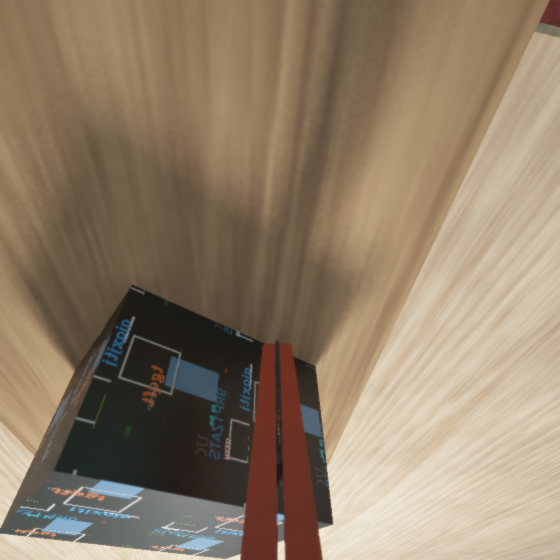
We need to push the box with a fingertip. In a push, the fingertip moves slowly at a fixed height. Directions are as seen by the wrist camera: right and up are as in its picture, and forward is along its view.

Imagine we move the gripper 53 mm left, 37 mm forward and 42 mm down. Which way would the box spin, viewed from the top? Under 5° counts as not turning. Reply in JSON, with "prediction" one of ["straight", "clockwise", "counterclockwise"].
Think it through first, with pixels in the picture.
The push goes from [277, 355] to [164, 428].
In the picture, it goes mostly left.
The center of mass is at [183, 435]. Projected to the push's height, it's at [184, 429].
The push's line passes above the center of mass.
Pushing left, above the center of mass, turns it counterclockwise.
Answer: {"prediction": "counterclockwise"}

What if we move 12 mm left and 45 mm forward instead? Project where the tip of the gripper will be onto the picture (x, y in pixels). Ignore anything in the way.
[254, 335]

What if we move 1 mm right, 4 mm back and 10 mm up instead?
[279, 330]
